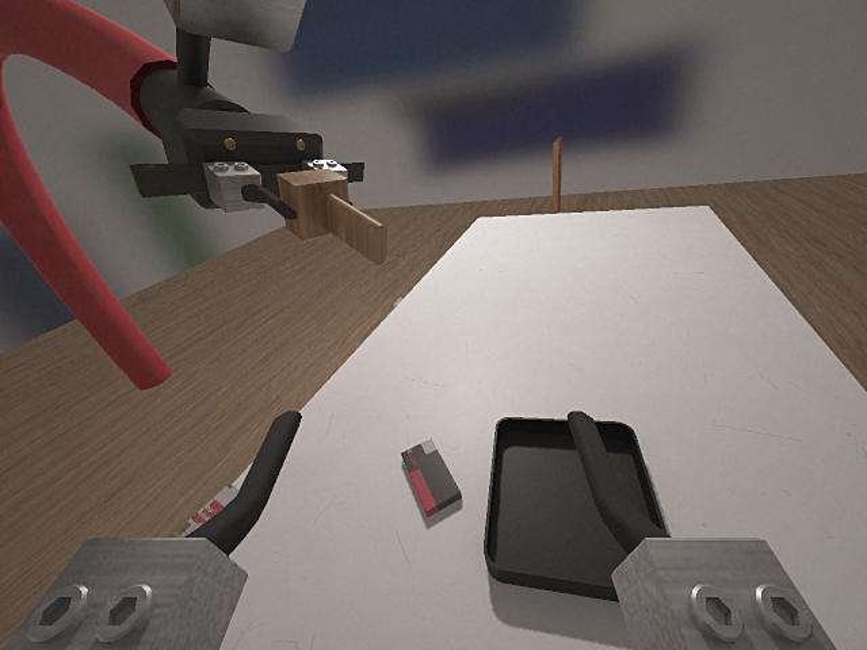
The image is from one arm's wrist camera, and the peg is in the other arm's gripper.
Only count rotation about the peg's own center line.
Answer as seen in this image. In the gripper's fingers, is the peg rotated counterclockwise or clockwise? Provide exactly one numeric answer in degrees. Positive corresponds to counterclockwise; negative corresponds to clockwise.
4
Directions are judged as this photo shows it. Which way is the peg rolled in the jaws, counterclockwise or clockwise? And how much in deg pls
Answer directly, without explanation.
Counterclockwise, 4 degrees
